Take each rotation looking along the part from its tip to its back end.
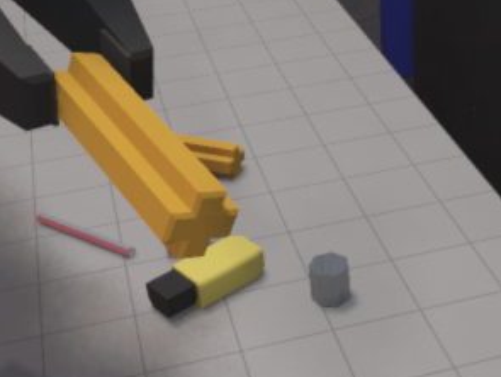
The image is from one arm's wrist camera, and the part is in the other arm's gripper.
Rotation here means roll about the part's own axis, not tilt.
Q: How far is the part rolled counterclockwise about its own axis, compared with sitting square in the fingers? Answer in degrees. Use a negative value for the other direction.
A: -17
